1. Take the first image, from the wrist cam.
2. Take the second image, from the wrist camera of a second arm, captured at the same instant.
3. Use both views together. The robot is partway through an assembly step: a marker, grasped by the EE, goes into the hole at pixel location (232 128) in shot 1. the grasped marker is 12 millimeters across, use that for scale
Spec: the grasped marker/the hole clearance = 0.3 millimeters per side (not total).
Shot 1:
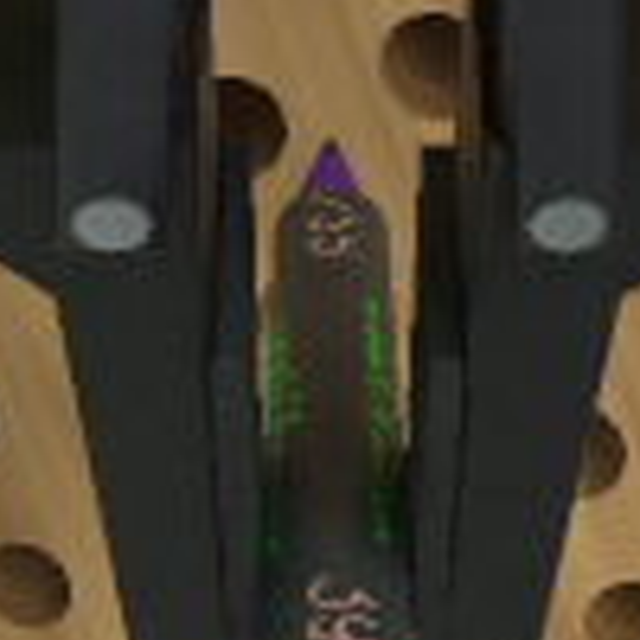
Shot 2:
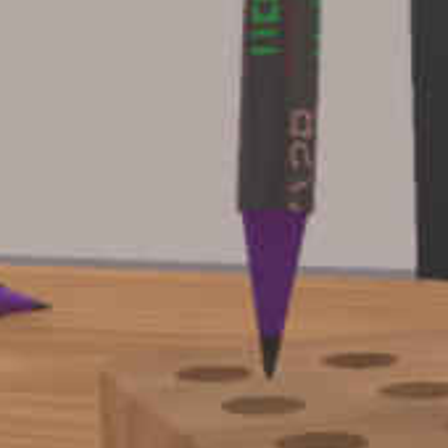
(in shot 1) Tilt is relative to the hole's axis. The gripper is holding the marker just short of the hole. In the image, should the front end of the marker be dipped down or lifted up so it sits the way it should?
down

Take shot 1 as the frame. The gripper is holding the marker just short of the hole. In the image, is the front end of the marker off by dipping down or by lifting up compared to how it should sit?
up

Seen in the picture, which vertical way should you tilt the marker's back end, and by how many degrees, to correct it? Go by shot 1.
Up, 4°

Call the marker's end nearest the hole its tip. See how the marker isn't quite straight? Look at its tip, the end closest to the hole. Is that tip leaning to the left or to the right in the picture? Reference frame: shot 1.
Left

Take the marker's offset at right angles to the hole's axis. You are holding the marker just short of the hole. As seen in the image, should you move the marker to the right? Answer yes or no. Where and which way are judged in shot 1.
No

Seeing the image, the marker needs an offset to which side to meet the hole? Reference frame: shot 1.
The left
